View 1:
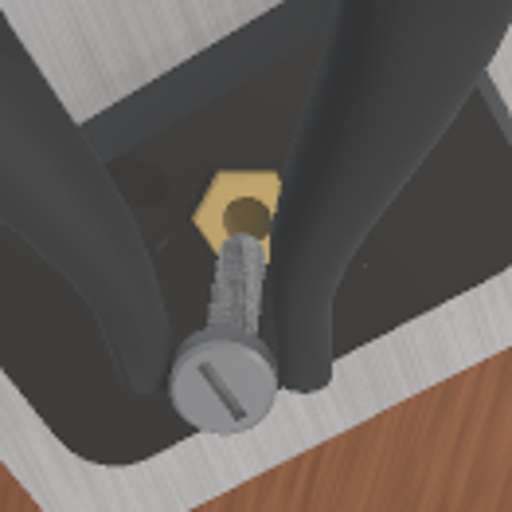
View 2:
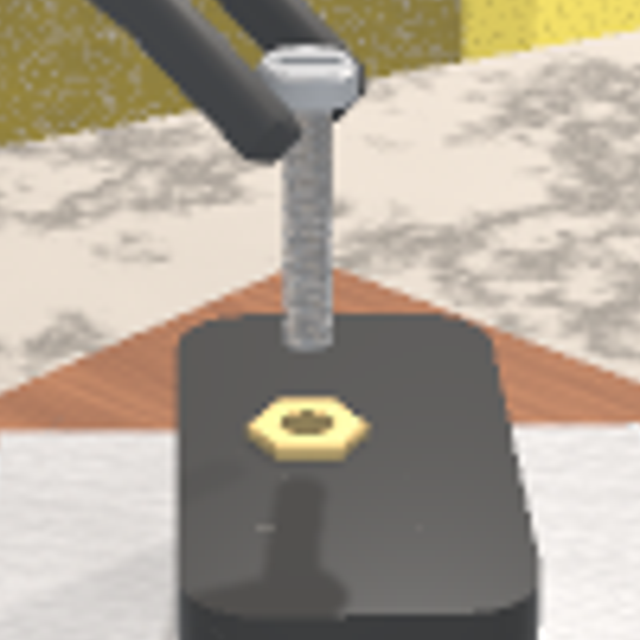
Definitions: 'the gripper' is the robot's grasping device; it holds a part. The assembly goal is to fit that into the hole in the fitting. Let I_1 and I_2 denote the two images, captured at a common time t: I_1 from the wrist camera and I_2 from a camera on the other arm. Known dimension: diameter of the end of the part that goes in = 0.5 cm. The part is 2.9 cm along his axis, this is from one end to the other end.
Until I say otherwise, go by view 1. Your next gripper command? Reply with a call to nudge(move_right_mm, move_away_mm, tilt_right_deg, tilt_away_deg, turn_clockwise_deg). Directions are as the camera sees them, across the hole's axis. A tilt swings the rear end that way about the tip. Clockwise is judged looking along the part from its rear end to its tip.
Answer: nudge(0.0, 0.0, 0, 0, 0)
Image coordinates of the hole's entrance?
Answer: [247, 220]
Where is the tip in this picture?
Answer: [242, 254]
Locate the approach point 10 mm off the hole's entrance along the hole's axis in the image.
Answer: [242, 258]
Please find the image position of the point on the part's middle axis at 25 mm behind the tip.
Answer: [225, 369]
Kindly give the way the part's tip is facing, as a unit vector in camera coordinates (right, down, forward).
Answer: [0.00, -0.48, 0.88]
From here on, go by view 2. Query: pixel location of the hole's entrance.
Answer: [307, 423]
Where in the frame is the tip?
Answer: [307, 340]
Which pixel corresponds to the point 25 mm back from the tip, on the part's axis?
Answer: [307, 101]
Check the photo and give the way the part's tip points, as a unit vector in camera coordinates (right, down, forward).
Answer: [-0.01, 0.85, 0.52]
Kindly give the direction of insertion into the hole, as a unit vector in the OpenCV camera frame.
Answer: [-0.01, 0.85, 0.52]
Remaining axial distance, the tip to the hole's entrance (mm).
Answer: 9.1 mm
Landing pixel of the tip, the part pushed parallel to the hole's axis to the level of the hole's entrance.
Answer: [307, 423]
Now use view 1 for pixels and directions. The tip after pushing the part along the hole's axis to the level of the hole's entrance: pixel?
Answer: [247, 220]
